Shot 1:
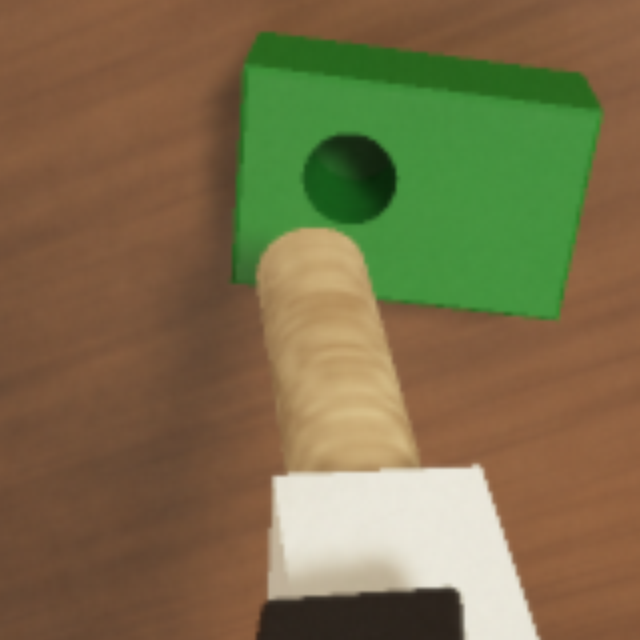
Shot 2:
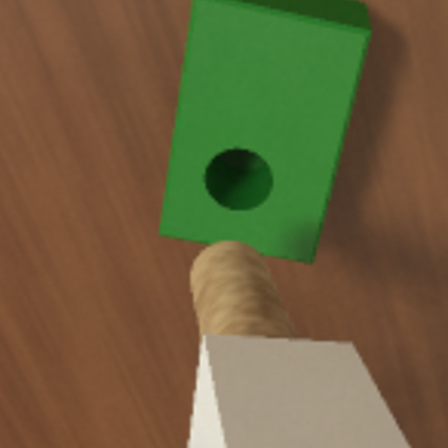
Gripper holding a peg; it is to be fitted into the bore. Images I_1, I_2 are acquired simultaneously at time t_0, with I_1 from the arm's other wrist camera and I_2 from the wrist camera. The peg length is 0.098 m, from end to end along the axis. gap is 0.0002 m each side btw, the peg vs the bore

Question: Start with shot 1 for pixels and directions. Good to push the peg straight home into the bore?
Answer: No. Swing the peg's back end 12° left and 9° towards the camera, pivoting on its tip. Move the peg 4.1 mm right and 2.0 mm towards the camera. Then push it straight in.
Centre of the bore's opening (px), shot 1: [349, 179]
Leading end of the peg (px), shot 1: [311, 274]
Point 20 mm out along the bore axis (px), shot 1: [345, 219]
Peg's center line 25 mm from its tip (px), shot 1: [333, 376]
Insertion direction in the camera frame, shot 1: [0.00, -0.52, 0.86]
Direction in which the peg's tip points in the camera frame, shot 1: [-0.17, -0.66, 0.73]
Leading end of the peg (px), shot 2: [229, 277]
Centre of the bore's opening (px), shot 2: [238, 180]
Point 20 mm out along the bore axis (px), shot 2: [232, 216]
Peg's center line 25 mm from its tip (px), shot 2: [243, 324]
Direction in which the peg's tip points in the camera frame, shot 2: [-0.20, -0.36, 0.91]
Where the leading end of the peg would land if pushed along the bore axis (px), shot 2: [243, 196]
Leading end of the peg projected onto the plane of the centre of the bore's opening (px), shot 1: [325, 186]
